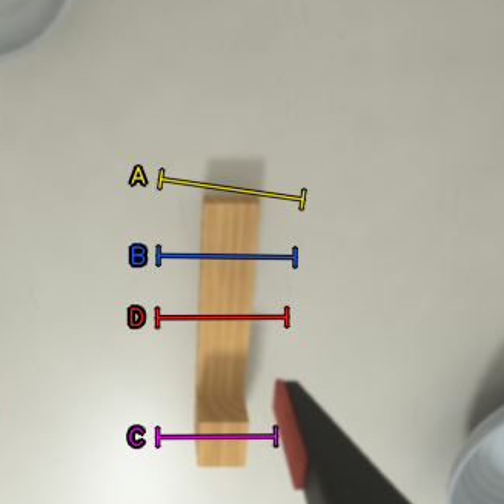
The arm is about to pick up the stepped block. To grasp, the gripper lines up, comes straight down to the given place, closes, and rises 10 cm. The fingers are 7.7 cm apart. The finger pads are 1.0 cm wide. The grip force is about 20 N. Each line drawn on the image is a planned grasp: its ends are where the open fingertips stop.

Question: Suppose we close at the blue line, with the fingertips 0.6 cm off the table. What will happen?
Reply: It's held firmly, and lifts cleanly.
